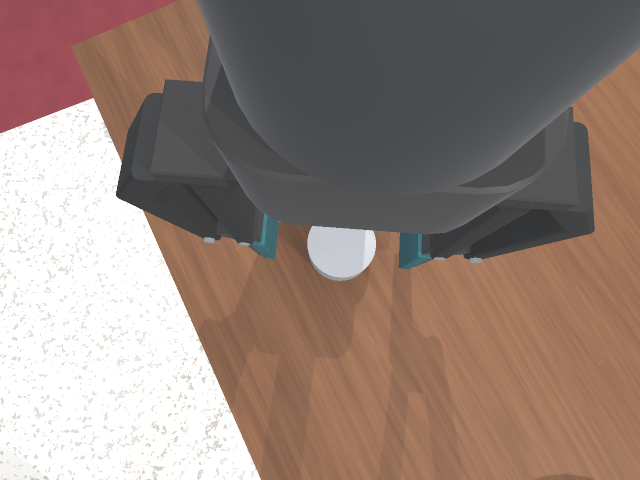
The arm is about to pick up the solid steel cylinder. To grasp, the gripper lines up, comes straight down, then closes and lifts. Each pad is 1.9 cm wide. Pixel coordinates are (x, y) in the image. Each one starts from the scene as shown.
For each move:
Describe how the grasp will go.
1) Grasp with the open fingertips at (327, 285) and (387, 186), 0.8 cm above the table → It's held firmly, and lifts cleanly.
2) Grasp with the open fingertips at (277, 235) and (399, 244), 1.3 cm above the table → It's held firmly, and lifts cleanly.
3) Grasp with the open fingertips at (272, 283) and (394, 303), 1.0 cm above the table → A finger catches its edge, and pushes it aside.
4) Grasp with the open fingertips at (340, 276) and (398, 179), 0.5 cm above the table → A finger hits the solid steel cylinder on the way in.
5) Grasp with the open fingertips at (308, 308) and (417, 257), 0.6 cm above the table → A finger catches its edge, and pushes it aside.
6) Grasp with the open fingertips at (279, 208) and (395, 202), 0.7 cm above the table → A finger catches its edge, and pushes it aside.
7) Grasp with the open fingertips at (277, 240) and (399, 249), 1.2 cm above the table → It's held firmly, and lifts cleanly.
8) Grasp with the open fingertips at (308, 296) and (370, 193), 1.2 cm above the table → It's held firmly, and lifts cleanly.
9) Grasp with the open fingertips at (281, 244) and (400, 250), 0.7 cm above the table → It's held firmly, and lifts cleanly.
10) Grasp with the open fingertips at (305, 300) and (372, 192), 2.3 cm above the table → The fingers miss it, and close on air.
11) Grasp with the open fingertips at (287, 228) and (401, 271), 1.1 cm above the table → It's held firmly, and lifts cleanly.
